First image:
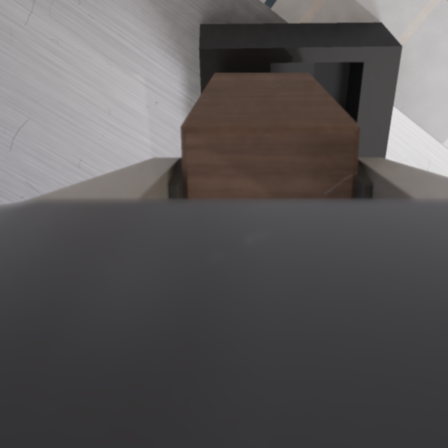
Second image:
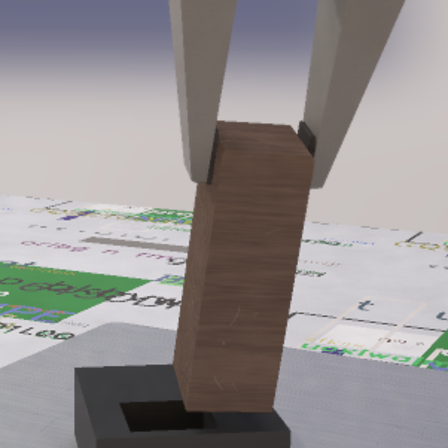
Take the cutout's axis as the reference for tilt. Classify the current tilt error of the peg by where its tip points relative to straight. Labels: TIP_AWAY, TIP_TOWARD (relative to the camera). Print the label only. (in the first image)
TIP_AWAY
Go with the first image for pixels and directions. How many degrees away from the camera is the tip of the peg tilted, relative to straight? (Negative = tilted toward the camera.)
16°
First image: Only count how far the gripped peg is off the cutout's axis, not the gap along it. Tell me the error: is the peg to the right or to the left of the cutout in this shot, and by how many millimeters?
To the left, 20.3 millimeters
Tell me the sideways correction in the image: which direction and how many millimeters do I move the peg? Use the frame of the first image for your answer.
Right, 20.3 mm
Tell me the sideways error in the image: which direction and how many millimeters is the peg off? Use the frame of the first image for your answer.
Left, 20.3 mm
